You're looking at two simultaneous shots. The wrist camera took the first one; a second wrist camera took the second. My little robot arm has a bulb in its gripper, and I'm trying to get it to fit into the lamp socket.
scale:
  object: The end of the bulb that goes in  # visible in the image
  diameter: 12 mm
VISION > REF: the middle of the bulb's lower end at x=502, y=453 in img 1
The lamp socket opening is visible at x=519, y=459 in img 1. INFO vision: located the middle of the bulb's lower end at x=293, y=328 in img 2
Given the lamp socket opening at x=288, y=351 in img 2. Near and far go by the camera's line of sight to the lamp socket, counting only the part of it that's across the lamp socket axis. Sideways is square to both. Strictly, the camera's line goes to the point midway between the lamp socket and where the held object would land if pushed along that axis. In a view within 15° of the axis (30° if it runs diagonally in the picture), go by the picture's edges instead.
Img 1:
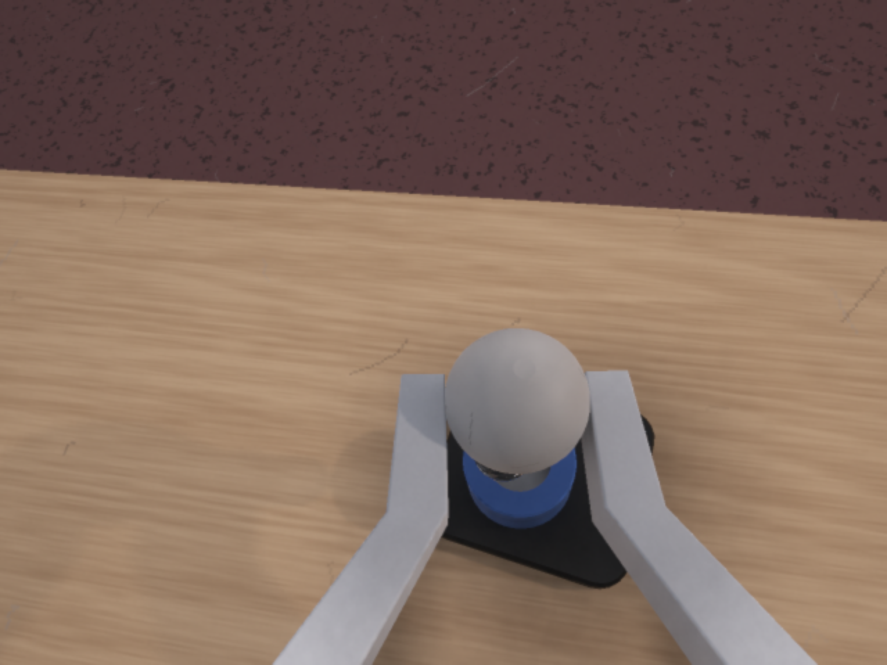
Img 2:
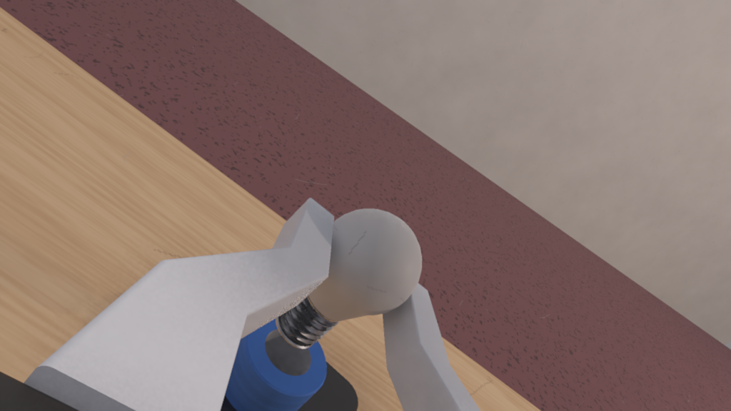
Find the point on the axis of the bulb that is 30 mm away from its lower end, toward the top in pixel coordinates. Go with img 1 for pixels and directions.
x=518, y=390
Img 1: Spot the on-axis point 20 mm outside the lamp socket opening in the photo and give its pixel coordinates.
x=518, y=429
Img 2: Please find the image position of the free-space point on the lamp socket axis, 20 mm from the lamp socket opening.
x=334, y=302
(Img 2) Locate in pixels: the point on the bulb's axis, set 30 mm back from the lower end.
x=380, y=250
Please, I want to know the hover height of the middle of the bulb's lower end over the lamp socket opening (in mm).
8.0 mm
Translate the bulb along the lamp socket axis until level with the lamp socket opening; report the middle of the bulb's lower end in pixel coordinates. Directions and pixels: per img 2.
x=276, y=348
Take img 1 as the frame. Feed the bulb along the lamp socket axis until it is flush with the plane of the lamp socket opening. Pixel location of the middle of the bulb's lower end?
x=503, y=463
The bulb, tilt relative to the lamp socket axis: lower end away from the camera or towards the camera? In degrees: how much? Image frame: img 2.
towards, 5°
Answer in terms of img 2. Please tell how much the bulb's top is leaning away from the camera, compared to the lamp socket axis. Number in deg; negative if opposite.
5
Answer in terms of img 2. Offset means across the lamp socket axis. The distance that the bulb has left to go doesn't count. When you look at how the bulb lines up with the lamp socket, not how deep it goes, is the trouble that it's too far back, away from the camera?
No
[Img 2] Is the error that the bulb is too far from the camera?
No
